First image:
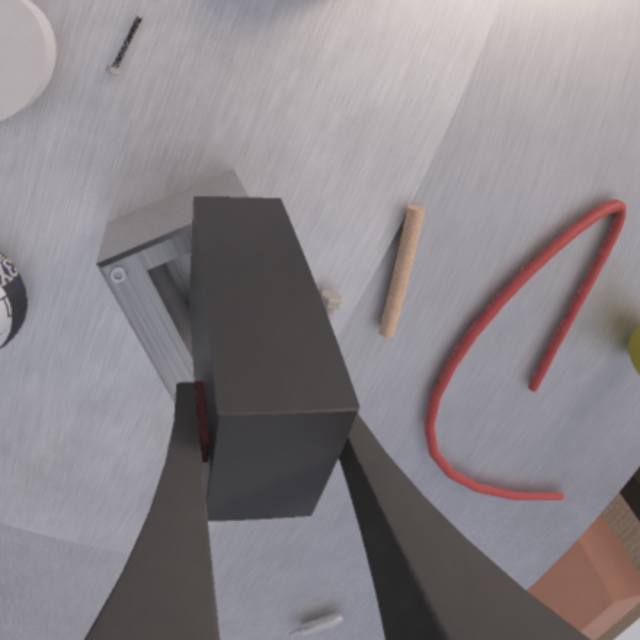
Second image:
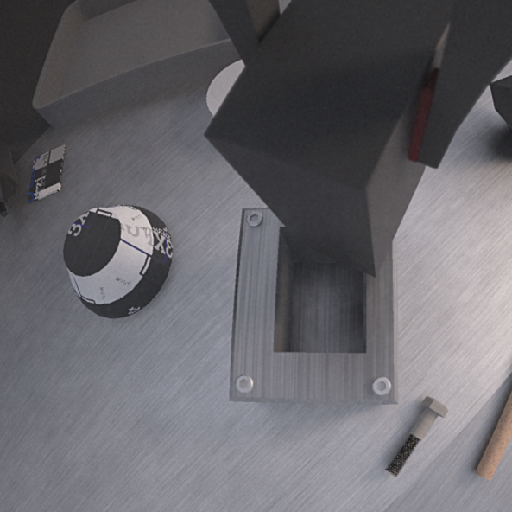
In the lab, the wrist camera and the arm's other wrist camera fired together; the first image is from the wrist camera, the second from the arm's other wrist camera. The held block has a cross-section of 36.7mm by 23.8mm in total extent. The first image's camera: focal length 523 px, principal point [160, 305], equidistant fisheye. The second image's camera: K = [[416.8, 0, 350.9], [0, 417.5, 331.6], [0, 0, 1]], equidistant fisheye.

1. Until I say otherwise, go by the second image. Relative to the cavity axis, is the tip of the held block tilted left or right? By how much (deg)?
Right, 5 degrees
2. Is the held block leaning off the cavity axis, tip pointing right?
Yes
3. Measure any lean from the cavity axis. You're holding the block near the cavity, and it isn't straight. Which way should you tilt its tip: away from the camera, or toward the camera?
toward
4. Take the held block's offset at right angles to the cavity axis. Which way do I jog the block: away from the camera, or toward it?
toward
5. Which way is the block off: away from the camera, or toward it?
away
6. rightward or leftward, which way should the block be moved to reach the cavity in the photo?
leftward
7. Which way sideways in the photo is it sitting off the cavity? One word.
right
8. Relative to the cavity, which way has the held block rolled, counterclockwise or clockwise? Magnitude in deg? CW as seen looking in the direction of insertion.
Clockwise, 24 degrees
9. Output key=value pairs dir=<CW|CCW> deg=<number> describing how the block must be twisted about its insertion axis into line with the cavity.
dir=CCW deg=24
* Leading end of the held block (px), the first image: [232, 253]
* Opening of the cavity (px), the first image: [212, 306]
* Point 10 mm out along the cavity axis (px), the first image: [215, 321]
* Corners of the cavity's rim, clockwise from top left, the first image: [146, 270], [230, 236], [272, 339], [196, 367]
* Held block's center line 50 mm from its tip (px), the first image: [257, 383]
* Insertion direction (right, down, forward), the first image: [0.00, -0.48, 0.88]
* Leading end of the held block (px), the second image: [364, 206]
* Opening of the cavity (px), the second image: [320, 286]
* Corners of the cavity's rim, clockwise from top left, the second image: [279, 226], [366, 226], [366, 353], [273, 352]
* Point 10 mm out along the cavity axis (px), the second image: [318, 277]
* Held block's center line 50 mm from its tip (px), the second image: [353, 126]
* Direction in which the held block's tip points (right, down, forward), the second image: [0.07, 0.01, 1.00]
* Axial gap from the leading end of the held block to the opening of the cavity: 13.5 mm
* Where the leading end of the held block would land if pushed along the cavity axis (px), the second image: [363, 225]
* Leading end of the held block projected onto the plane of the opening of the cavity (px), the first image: [226, 236]
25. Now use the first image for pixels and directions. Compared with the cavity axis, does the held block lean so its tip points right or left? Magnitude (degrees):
Right, 3 degrees
